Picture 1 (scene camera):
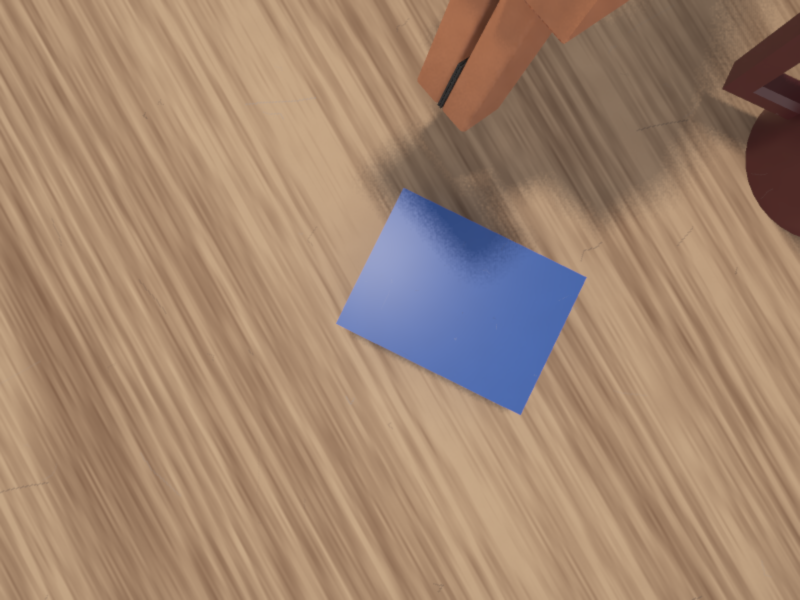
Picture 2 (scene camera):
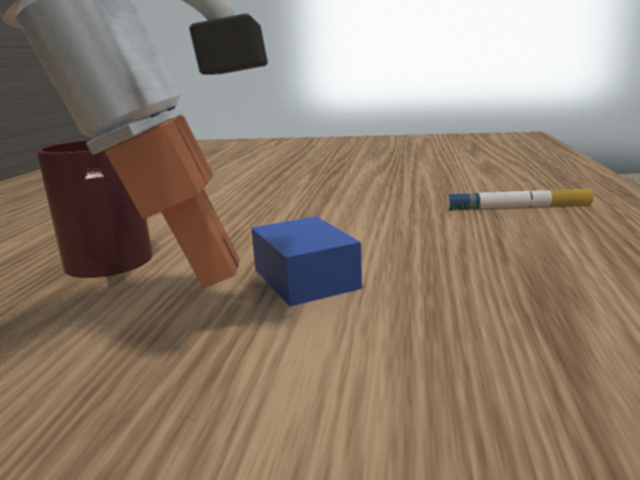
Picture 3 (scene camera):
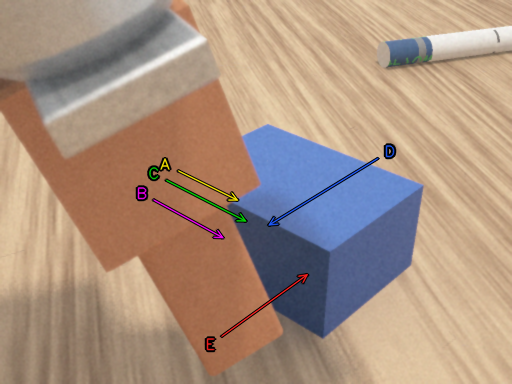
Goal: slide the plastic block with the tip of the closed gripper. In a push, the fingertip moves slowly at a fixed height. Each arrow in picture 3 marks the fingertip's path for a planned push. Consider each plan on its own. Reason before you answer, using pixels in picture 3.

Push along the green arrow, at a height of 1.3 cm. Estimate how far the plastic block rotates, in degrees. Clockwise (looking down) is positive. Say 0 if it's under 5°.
Center of mass: (292, 218)
Path: (166, 180) to (245, 220)
Looking along the push, its line passes 0.8 cm right of the center of mass.
Pushing on the right turns it counterclockwise.
Answer: -8

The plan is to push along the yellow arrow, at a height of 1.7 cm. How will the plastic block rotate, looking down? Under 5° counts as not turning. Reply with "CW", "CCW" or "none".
Center of mass: (292, 218)
Path: (178, 170) to (237, 200)
Looking along the push, its line passes 0.4 cm right of the center of mass.
That leaves almost no lever to turn it.
Answer: none
